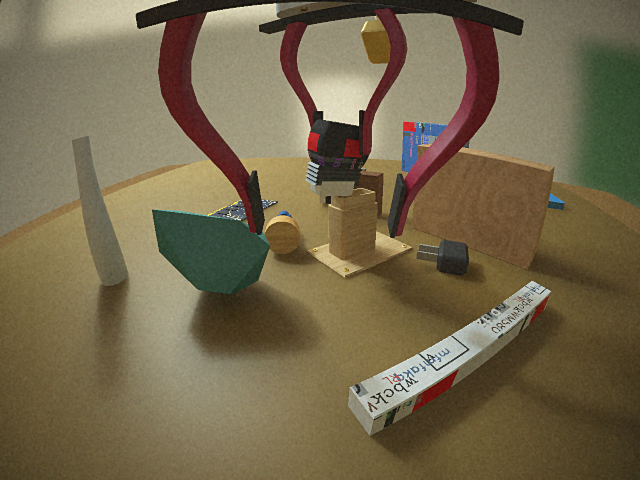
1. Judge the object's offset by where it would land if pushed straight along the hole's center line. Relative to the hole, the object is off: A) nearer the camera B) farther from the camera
A
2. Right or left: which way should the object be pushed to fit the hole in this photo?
It should be pushed to the right.
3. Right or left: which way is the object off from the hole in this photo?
It's off to the left.
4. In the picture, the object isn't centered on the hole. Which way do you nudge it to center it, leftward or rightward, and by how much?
Rightward, 16 mm
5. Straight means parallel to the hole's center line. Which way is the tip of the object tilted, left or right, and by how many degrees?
Left, 11 degrees
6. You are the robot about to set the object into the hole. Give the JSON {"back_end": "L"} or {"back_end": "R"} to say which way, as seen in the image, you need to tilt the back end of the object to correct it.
{"back_end": "L"}
